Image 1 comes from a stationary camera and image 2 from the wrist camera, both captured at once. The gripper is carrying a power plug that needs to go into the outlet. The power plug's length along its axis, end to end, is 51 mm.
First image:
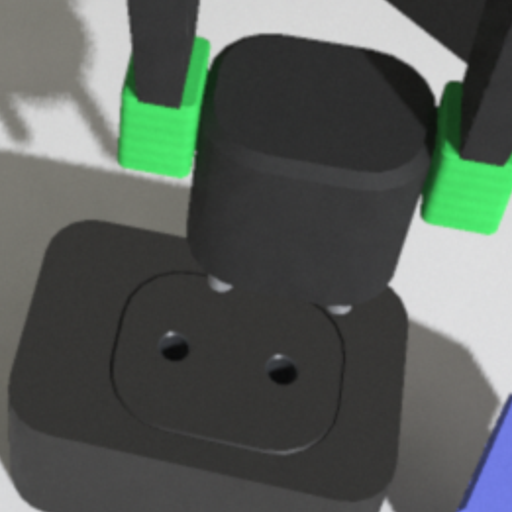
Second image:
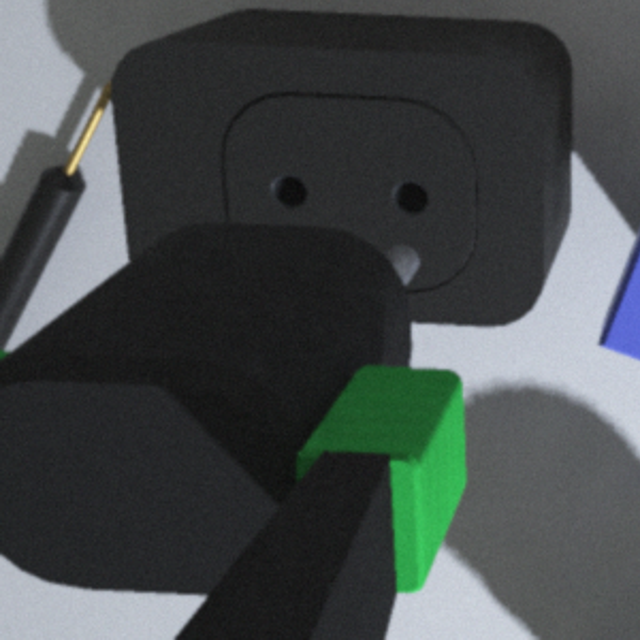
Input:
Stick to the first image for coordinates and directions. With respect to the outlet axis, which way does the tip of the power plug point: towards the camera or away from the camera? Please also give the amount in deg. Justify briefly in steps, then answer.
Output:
Tip at [278, 292]
50 mm back along its center line: [319, 105]
If it were straight, that would be at [321, 98]
The difference has a component of 7.2 px towards the camera
At about 5.58 px/mm, that's 7.2 / 5.58 = 1.3 mm
Its tail end leans asin(1.3 / 50) = 1° that way, so its tip points away from the camera
So: 1 degree away

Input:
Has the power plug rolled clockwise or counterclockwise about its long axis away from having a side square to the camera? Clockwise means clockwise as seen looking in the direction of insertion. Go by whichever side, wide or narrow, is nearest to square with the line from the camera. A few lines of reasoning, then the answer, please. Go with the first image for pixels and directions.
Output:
Across its tip, its midline runs from [207, 278] to [350, 306]
Square to the camera, that would run from [208, 274] to [349, 310]
So it's rolled about 4° counterclockwise
So: counterclockwise

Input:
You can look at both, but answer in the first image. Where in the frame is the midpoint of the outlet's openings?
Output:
[227, 358]

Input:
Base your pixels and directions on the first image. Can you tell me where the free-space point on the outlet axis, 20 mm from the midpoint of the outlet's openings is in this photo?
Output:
[239, 297]

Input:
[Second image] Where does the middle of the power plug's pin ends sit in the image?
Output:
[333, 255]

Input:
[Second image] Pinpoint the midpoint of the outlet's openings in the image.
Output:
[349, 195]

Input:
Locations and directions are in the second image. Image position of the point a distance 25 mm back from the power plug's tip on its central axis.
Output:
[253, 346]

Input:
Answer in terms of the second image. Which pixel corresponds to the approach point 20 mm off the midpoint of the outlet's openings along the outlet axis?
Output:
[299, 242]

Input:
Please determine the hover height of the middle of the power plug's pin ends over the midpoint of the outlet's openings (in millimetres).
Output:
23.9

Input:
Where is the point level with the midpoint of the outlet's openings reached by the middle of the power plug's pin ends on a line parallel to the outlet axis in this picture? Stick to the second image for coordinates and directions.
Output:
[388, 197]

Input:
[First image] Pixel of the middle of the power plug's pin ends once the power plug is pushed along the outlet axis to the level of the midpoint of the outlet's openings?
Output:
[262, 365]

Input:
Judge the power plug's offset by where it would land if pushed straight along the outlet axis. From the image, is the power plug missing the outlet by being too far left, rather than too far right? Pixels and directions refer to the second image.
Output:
No
